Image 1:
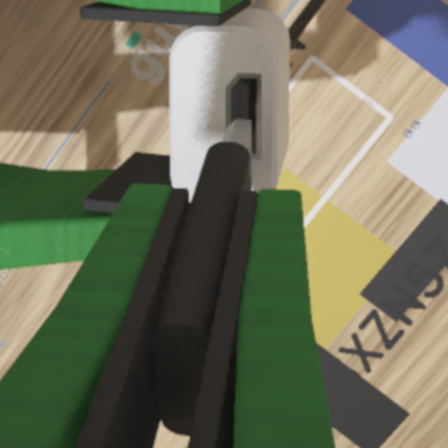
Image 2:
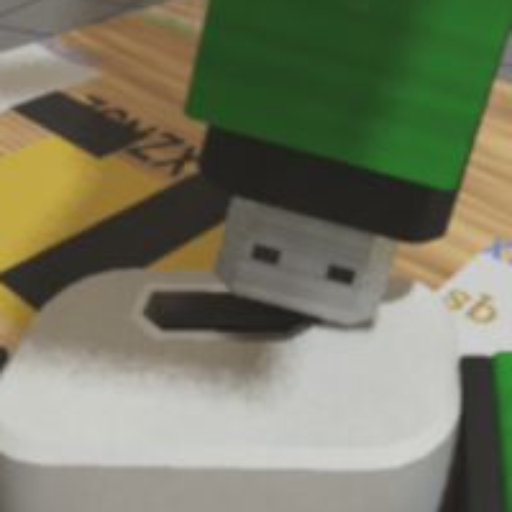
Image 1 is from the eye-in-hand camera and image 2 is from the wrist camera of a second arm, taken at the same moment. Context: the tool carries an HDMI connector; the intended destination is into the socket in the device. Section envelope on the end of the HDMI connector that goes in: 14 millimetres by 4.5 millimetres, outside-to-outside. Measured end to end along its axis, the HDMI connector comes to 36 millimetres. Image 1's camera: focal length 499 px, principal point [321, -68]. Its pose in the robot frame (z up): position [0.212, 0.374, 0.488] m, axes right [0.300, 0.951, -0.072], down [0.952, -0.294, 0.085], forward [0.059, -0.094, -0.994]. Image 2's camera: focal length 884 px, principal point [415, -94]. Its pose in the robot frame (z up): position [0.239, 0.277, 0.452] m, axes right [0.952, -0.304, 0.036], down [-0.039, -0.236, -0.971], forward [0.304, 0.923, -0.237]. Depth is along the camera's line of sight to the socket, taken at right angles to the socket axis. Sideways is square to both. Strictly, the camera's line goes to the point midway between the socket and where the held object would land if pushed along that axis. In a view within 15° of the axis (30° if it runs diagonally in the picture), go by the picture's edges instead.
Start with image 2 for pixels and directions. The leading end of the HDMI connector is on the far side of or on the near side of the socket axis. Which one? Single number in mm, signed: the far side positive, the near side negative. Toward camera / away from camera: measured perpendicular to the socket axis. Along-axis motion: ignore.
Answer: -1

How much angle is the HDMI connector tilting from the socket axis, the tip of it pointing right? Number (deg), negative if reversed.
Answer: -15.3

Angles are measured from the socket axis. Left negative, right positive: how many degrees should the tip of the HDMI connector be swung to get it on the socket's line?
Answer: 15.3°

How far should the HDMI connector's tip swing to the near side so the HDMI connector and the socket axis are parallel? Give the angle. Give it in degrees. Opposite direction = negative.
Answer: -0.8

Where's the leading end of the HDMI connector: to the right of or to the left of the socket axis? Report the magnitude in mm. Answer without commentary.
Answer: Right, 5 mm

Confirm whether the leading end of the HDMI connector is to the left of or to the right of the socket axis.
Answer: Right

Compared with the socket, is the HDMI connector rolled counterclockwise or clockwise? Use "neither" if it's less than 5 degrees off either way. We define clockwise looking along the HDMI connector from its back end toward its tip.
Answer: neither
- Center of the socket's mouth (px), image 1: [243, 115]
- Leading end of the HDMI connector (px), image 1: [239, 150]
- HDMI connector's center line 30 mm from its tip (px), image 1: [198, 327]
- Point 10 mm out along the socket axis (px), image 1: [229, 142]
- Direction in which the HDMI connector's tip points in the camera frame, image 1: [0.02, -0.32, 0.95]
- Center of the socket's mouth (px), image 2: [229, 311]
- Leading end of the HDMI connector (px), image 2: [294, 294]
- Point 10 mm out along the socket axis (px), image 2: [225, 205]
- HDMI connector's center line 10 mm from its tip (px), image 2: [325, 186]
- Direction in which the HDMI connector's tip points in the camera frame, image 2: [-0.27, 0.95, 0.17]
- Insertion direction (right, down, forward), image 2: [-0.02, 0.97, 0.24]
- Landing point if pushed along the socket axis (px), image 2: [295, 315]
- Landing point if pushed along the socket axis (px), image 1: [242, 144]

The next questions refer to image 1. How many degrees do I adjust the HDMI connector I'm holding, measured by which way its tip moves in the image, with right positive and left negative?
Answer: 9.8°
